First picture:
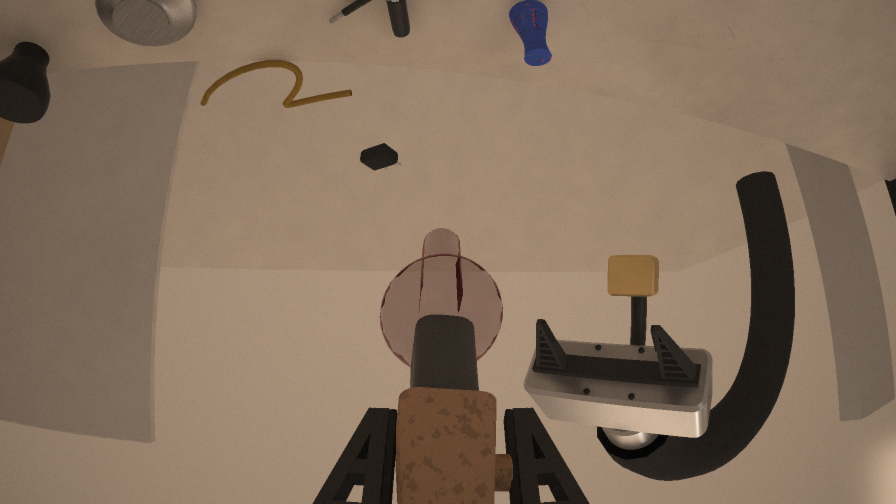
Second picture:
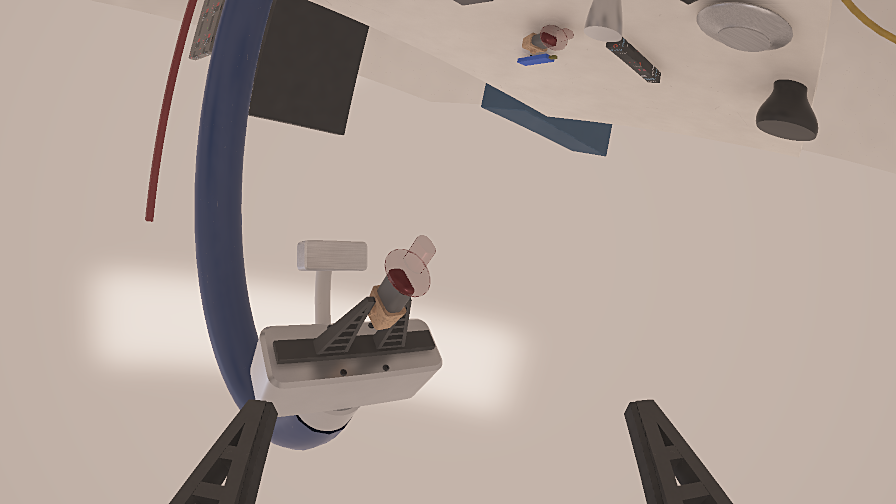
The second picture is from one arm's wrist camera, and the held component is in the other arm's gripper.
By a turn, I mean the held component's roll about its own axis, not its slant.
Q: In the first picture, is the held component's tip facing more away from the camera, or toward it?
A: away

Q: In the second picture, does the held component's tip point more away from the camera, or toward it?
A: toward

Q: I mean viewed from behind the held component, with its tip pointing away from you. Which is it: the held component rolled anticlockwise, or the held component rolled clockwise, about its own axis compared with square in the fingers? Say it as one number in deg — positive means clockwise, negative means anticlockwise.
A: 8
